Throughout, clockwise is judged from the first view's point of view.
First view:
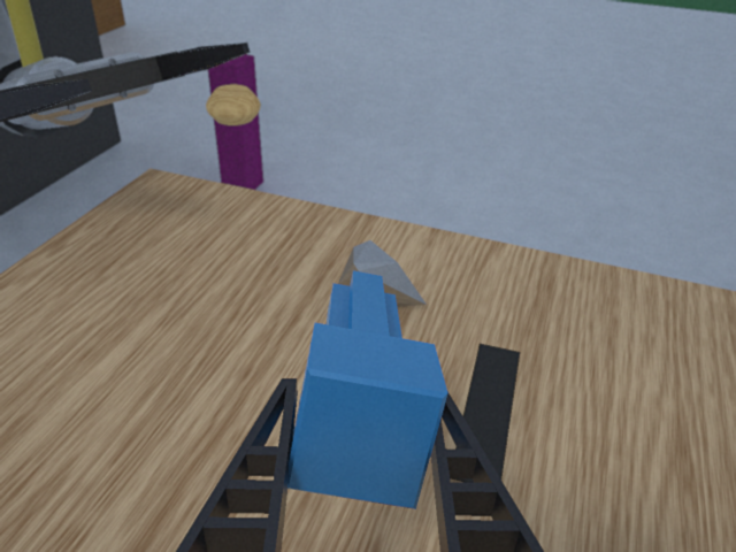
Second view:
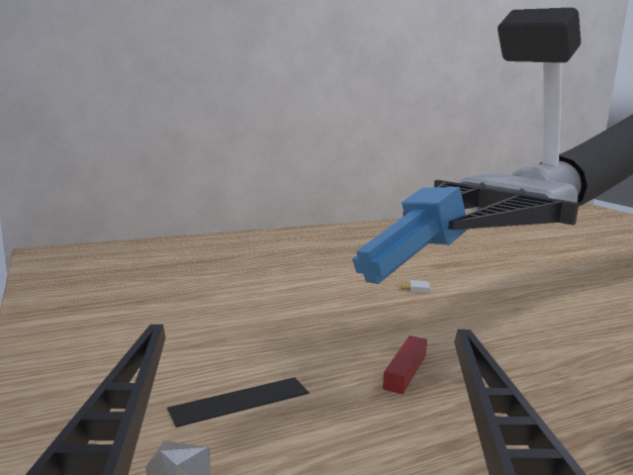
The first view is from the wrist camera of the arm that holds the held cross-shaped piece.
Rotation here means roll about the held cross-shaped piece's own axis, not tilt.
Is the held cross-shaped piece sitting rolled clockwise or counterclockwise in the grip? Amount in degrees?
10 degrees clockwise
